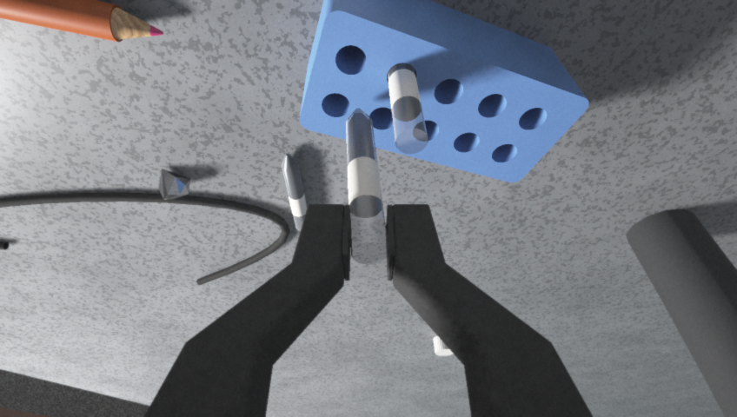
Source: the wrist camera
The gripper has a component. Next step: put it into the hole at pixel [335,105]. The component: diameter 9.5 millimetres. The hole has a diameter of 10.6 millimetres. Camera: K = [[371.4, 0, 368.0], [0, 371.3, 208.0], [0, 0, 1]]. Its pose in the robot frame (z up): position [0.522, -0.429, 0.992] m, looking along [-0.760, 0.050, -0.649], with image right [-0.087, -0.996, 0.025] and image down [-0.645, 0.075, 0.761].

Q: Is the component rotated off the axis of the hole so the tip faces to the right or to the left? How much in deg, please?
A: 2° left

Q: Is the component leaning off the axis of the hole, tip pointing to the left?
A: Yes

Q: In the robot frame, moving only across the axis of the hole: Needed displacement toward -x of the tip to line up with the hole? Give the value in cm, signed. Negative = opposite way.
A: -0.1

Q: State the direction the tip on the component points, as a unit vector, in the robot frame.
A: [-0.03, 0.04, -1.00]

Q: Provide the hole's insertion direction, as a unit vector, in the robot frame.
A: [0.00, 0.00, -1.00]

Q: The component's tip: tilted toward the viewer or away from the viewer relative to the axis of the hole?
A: Away

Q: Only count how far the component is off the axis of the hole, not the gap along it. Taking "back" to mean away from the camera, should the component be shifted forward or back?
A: back

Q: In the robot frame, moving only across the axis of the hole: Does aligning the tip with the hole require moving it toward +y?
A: Yes

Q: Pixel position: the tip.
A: (358, 110)

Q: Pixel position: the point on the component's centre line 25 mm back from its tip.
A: (361, 153)

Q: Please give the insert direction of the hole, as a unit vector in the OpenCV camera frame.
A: [-0.02, -0.76, 0.65]

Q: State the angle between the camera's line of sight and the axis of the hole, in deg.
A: 34

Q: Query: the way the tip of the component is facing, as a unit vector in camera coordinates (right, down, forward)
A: [-0.07, -0.74, 0.67]

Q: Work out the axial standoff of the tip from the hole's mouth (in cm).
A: 0.4

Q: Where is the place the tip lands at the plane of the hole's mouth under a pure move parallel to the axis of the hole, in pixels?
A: (358, 104)
